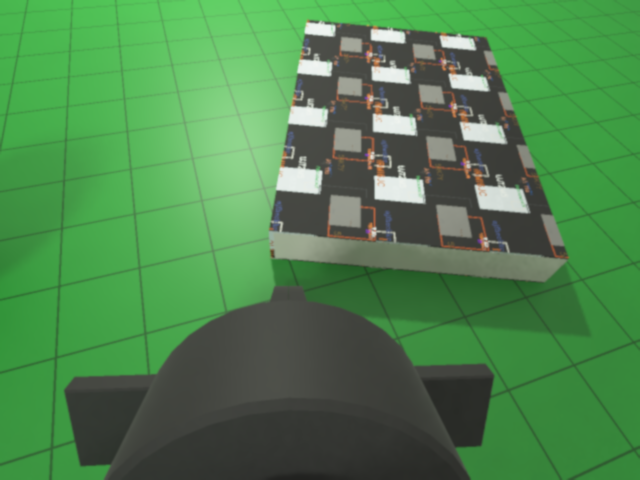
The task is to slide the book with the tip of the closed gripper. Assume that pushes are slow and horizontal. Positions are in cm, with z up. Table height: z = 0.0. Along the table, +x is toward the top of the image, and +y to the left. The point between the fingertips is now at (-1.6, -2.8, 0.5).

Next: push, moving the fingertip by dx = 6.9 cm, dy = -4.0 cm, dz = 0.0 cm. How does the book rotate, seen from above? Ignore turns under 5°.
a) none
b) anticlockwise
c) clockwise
a

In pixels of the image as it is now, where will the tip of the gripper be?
(366, 184)

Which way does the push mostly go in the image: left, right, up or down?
up

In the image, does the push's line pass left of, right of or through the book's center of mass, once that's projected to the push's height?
Through it

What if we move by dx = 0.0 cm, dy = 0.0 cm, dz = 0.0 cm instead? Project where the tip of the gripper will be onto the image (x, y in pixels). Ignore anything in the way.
(288, 293)
